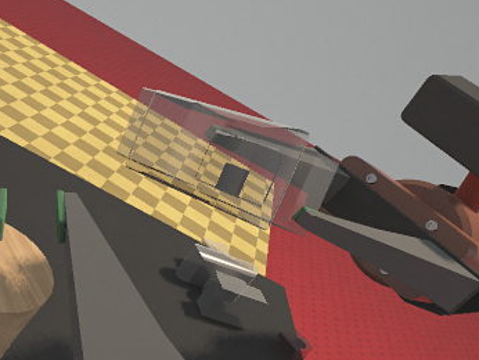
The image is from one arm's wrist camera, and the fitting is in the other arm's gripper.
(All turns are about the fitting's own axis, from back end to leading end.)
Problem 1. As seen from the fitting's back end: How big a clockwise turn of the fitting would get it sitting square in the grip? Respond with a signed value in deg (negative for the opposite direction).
-20
